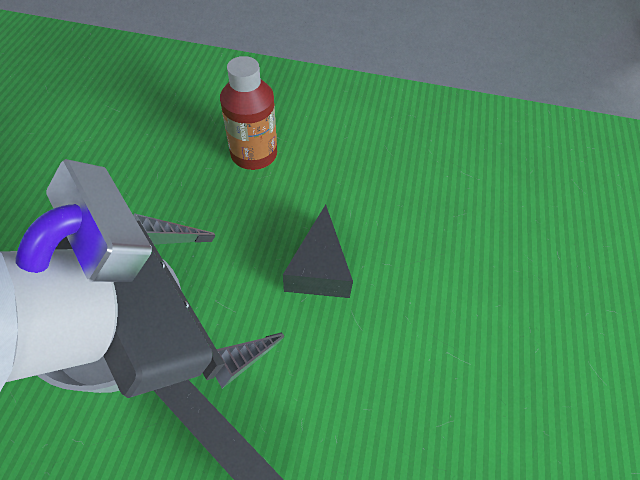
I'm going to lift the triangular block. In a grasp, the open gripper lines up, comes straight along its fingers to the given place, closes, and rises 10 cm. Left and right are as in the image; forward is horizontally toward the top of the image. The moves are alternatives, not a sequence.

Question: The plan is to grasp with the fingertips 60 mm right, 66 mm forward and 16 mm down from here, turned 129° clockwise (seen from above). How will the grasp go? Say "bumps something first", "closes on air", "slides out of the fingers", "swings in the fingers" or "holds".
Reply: closes on air

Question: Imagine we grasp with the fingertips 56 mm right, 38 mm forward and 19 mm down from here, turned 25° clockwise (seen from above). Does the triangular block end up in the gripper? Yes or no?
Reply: No

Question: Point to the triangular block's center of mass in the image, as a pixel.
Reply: (320, 261)

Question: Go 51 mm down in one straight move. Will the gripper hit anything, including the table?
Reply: Yes

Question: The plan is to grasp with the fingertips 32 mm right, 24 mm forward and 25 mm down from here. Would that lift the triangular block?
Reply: No.

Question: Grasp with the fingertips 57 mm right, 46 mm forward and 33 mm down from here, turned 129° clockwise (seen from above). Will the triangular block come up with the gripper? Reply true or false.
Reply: true

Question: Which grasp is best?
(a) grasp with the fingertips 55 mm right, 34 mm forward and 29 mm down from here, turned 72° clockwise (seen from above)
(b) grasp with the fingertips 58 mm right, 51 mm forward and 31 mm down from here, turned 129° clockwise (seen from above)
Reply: (b)

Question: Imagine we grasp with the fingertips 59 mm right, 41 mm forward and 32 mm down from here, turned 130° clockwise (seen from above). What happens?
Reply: It's held firmly, and lifts cleanly.

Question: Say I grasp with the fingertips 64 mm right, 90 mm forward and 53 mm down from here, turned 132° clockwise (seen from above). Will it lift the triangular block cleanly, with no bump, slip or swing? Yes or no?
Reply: No
